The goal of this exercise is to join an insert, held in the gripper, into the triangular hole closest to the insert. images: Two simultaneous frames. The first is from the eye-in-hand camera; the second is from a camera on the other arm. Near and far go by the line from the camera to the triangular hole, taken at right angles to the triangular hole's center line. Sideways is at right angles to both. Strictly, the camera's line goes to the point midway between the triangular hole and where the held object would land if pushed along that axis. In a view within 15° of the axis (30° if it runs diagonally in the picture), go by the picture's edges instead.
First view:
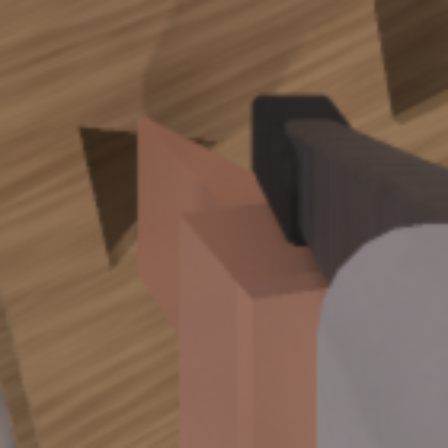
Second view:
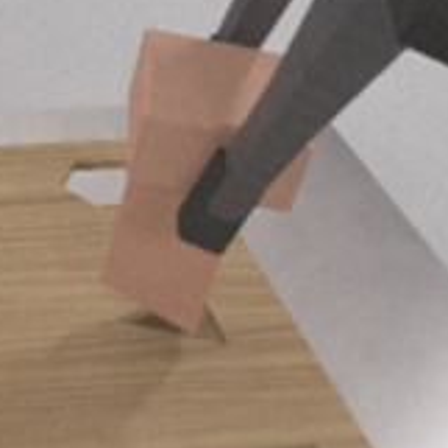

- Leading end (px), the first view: [181, 189]
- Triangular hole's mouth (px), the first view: [136, 179]
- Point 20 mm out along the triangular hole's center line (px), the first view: [219, 271]
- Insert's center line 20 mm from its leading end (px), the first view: [252, 271]
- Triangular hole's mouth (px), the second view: [180, 315]
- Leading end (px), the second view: [162, 293]
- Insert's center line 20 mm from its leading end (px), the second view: [189, 207]
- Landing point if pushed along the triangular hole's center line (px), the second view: [160, 316]
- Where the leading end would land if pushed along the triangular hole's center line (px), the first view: [162, 168]
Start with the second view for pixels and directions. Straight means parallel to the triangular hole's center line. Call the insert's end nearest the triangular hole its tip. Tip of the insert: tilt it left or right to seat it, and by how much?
Right by 8°
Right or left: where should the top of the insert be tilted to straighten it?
left
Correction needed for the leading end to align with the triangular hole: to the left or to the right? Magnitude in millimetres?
Right, 3.7 mm
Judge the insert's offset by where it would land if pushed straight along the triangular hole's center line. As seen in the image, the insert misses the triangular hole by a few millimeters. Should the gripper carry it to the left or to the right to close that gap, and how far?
To the right, 3.7 mm
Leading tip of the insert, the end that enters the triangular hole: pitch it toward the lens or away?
Toward the lens
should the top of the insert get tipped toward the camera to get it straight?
no
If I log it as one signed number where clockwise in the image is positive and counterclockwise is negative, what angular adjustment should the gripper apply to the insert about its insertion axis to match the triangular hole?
-15°
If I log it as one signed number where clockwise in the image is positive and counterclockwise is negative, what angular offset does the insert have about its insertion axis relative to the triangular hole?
15°
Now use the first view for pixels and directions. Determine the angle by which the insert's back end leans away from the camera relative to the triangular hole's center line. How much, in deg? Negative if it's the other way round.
-10
